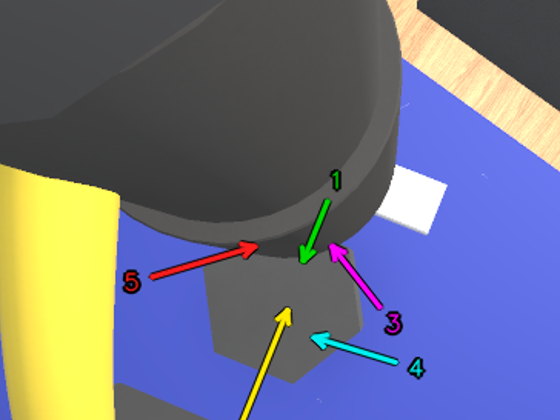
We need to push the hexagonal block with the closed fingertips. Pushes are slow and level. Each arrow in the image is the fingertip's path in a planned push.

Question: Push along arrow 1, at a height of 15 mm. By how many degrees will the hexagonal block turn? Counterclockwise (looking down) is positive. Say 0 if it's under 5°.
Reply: 0
